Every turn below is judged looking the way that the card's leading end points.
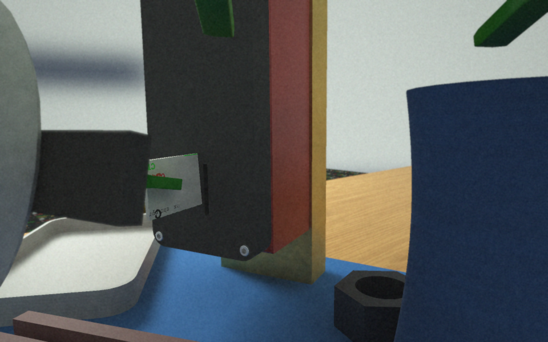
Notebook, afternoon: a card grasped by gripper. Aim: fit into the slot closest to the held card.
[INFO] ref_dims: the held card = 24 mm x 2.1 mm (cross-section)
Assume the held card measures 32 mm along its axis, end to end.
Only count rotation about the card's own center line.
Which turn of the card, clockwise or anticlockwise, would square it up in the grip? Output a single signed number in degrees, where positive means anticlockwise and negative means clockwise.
-3
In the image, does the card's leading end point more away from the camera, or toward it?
Away
